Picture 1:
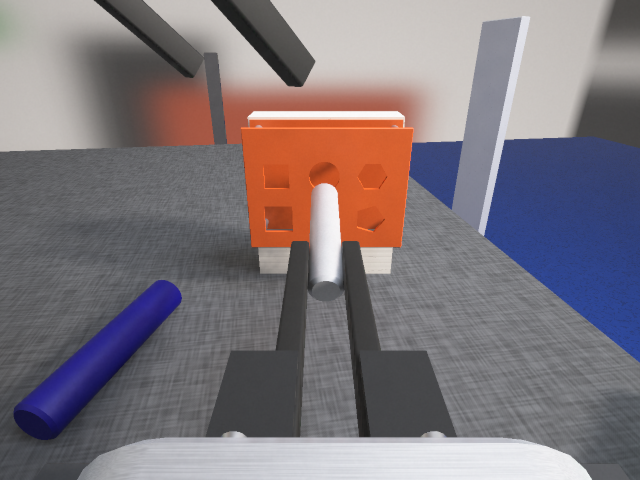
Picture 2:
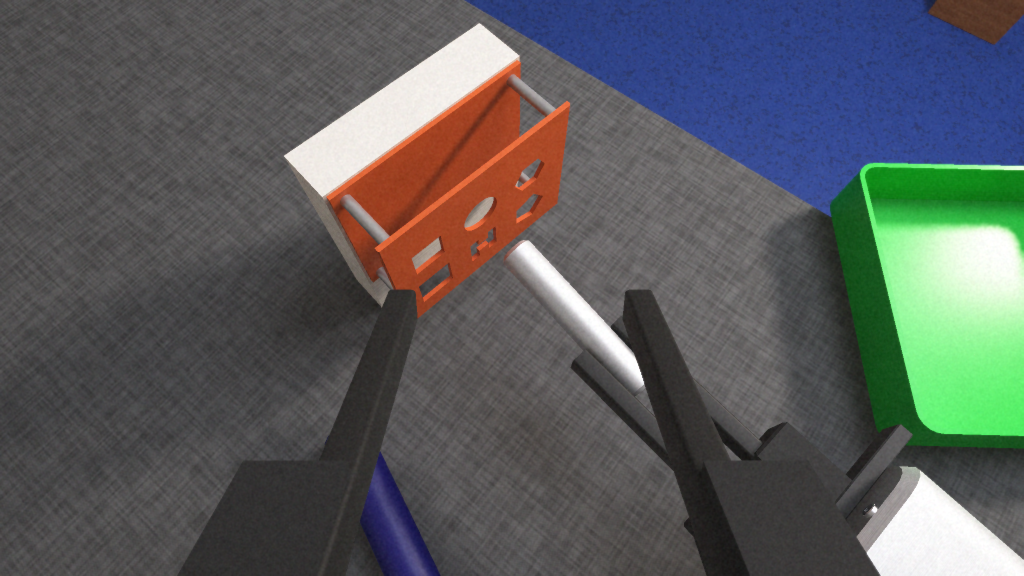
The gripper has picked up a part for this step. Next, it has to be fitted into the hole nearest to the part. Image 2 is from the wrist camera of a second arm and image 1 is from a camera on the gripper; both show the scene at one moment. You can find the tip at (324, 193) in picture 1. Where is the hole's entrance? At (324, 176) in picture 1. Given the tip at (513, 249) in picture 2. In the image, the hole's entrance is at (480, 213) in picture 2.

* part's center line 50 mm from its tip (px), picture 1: (325, 250)
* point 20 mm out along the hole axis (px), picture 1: (324, 188)
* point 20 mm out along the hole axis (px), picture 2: (513, 245)
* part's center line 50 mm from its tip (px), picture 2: (598, 340)
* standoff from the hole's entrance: 20.1 mm
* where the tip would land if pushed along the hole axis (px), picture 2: (480, 218)
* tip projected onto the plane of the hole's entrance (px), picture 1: (324, 182)
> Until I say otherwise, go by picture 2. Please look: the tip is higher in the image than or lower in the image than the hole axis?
lower
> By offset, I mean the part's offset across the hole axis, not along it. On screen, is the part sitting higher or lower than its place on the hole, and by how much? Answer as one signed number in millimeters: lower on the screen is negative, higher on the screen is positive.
-1.2 mm
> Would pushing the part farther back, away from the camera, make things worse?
Yes
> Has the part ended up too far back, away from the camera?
Yes
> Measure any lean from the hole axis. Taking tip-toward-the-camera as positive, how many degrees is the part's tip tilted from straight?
9 degrees
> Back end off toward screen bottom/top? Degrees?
Toward screen bottom, 3°
